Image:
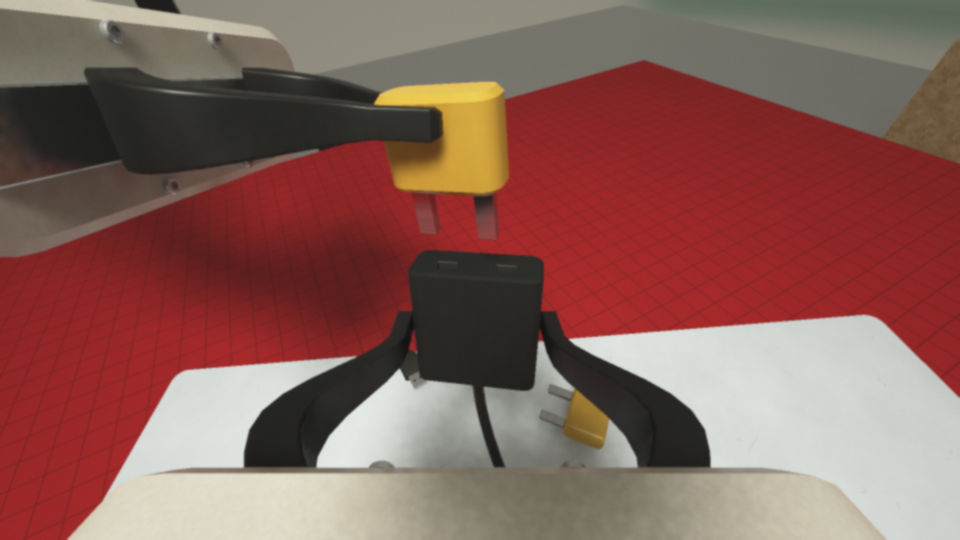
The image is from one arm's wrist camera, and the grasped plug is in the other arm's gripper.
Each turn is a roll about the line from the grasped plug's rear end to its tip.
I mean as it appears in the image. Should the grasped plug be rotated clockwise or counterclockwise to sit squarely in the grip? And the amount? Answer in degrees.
13° counterclockwise

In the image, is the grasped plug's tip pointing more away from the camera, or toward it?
away

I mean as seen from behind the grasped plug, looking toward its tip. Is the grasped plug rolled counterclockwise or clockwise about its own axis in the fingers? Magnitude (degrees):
13° clockwise

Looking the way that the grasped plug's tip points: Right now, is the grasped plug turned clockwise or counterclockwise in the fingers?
clockwise

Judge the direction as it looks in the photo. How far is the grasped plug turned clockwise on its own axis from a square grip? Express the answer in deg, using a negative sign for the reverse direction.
13
